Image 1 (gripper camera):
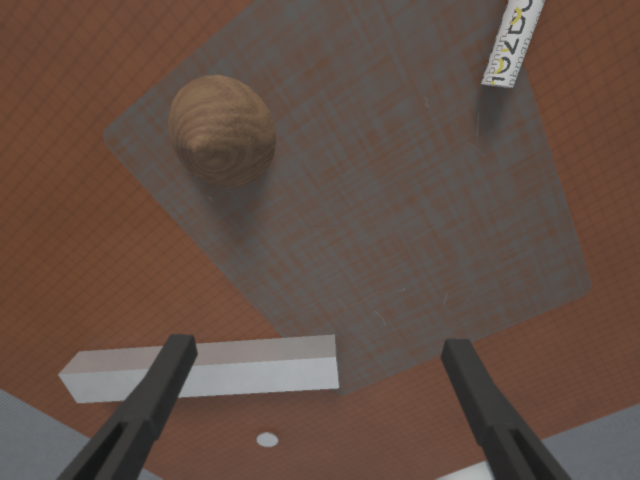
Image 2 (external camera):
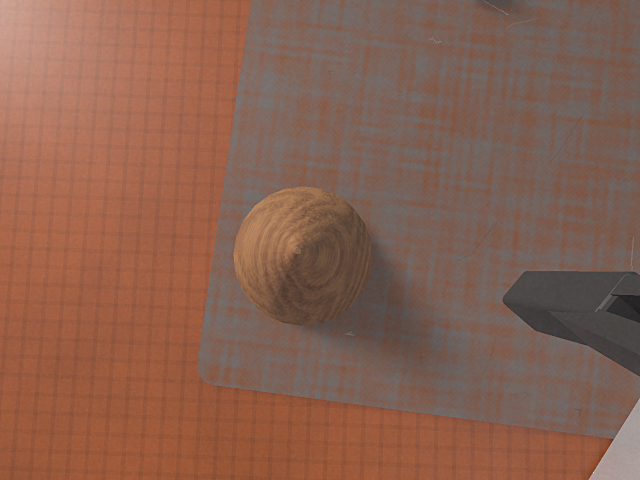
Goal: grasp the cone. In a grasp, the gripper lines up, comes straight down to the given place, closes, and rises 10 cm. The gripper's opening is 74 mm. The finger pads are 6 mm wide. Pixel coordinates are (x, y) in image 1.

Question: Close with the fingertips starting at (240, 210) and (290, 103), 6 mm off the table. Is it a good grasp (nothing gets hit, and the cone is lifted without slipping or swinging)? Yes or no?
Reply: No
